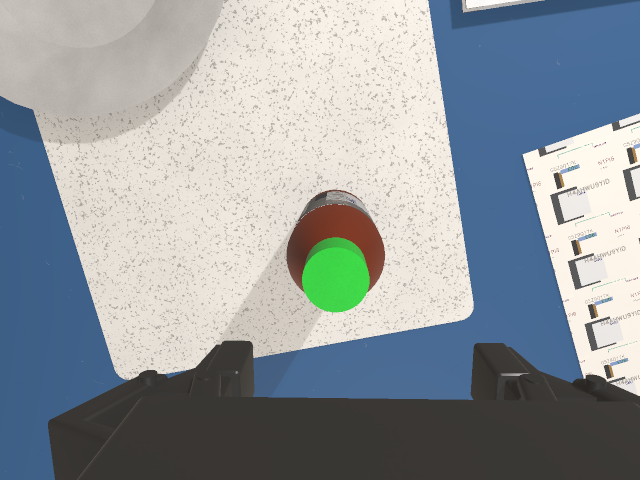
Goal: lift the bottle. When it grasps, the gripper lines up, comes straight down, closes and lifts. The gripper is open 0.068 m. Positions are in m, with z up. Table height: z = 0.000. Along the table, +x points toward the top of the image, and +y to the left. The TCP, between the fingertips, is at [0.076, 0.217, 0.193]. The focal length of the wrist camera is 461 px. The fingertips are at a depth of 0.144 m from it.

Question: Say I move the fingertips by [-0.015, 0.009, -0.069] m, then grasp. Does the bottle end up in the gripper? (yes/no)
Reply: no

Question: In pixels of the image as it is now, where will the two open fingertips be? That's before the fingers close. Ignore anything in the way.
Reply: [260, 327] and [405, 328]

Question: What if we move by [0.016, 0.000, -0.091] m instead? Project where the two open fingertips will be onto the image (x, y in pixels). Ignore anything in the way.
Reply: [284, 253] and [420, 254]

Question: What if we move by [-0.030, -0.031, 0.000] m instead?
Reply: [352, 453] and [564, 457]
